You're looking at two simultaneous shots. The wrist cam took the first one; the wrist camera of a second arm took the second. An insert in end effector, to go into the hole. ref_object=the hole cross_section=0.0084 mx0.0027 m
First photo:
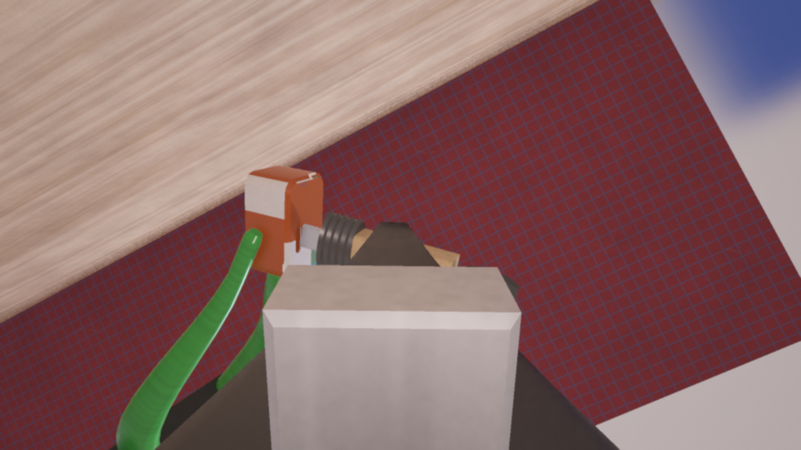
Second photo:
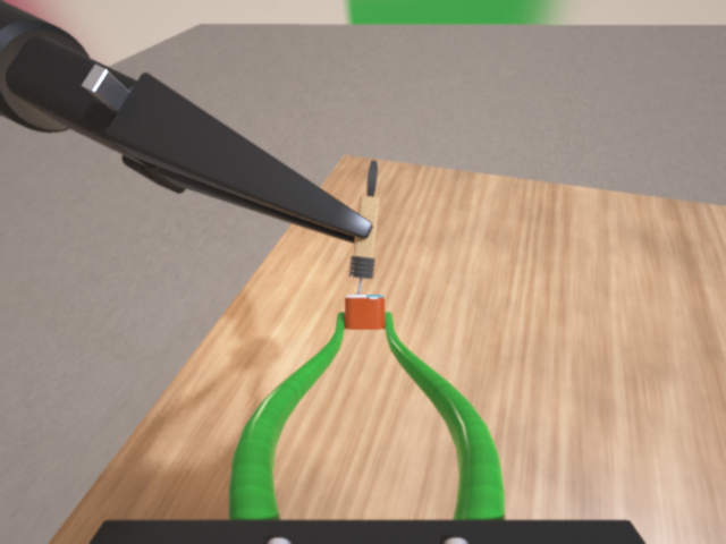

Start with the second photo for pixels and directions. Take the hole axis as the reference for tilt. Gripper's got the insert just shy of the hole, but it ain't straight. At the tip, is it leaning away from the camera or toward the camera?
Away
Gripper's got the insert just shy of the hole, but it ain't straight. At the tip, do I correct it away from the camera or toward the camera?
Toward
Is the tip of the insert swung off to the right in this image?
No.
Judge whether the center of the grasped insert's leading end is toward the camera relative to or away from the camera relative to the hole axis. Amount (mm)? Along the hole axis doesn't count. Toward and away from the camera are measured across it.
Away, 1.3 mm
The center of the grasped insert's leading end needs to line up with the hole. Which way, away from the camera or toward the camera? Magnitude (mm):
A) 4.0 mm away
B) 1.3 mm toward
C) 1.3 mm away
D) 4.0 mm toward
B
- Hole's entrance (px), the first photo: (298, 240)
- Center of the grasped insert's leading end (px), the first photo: (302, 235)
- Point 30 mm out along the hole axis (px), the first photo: (385, 262)
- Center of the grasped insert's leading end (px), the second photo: (359, 293)
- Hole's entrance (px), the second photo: (356, 294)
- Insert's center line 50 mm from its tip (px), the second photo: (370, 194)
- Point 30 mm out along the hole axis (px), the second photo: (356, 235)
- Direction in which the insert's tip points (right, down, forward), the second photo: [-0.11, 0.99, 0.03]
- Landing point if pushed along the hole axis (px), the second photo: (359, 294)
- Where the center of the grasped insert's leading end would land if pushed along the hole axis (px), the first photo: (301, 234)
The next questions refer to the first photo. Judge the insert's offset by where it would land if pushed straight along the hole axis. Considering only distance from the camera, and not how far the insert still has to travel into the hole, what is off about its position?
It is too far from the camera
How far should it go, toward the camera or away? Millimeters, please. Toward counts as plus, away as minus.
+0.8 mm
